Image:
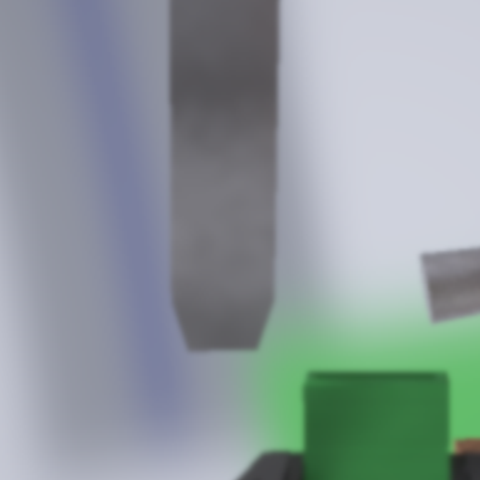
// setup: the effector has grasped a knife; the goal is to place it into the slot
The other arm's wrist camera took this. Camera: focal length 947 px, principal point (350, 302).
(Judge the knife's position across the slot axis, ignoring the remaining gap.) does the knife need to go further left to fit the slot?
no
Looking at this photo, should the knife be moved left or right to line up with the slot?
It should be moved right.
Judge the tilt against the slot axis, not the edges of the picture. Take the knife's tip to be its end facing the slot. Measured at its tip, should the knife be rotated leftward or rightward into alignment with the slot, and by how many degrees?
Rightward, 2.5°
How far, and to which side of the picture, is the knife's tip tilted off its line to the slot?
2.5° to the left
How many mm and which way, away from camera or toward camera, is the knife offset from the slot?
14.4 mm away from the camera.
